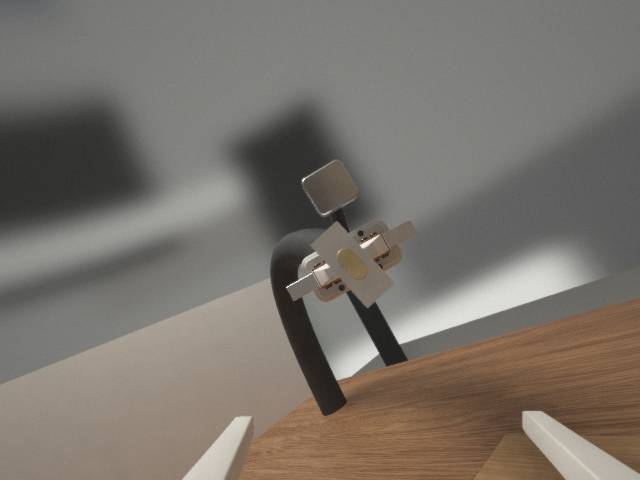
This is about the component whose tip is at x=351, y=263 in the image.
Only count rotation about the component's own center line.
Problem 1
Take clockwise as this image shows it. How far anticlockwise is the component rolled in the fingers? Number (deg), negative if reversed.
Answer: +13.6

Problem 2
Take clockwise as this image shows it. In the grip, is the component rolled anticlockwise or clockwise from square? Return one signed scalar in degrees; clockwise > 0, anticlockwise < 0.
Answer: -13.6

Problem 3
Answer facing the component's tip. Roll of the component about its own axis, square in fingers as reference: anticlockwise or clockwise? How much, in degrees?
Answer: Anticlockwise, 13.6°
